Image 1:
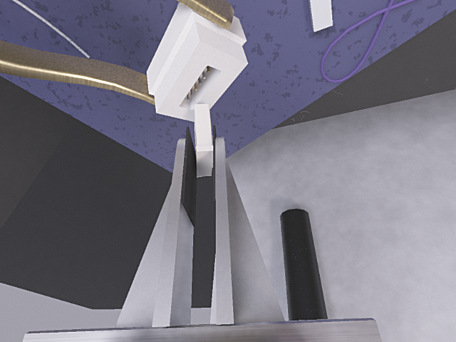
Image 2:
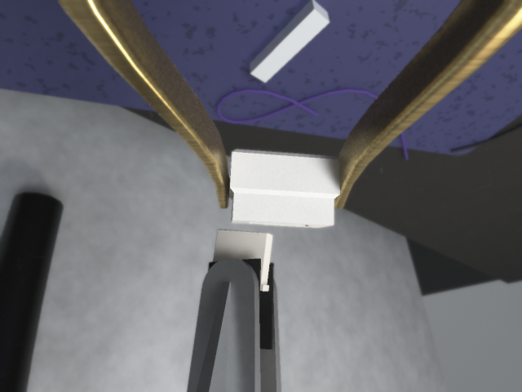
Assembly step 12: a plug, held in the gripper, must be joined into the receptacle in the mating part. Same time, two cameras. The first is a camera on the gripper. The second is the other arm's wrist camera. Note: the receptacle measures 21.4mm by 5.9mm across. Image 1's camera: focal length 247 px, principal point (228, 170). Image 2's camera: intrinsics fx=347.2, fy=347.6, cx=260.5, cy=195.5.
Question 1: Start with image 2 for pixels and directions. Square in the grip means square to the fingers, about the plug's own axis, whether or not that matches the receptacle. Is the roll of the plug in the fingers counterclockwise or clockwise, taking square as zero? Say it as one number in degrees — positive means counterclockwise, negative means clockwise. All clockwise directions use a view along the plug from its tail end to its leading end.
-8
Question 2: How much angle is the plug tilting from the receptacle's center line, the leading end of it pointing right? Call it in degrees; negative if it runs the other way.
+5
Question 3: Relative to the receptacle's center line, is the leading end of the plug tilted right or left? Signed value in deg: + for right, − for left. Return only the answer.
+5
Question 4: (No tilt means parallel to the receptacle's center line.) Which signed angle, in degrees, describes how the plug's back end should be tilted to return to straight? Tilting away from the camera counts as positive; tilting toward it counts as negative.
+4°
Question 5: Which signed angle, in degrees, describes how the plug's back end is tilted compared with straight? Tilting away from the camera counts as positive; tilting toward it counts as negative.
-4°
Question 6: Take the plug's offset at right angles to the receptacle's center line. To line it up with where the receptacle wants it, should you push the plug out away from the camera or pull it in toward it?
Pull in
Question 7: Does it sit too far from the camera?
Yes.
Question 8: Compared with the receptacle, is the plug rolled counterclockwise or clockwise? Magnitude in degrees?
29° counterclockwise
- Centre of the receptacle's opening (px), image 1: (199, 89)
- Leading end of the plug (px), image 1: (201, 120)
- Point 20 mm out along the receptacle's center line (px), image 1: (208, 135)
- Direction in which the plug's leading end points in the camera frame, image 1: [-0.11, -0.92, 0.38]
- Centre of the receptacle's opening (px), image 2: (279, 224)
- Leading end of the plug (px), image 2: (244, 231)
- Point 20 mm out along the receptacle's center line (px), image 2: (277, 281)
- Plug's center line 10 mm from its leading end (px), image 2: (241, 258)
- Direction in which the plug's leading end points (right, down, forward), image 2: [0.12, -0.97, 0.22]
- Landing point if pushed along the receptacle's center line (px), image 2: (245, 223)
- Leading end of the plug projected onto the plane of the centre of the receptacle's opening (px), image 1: (200, 114)
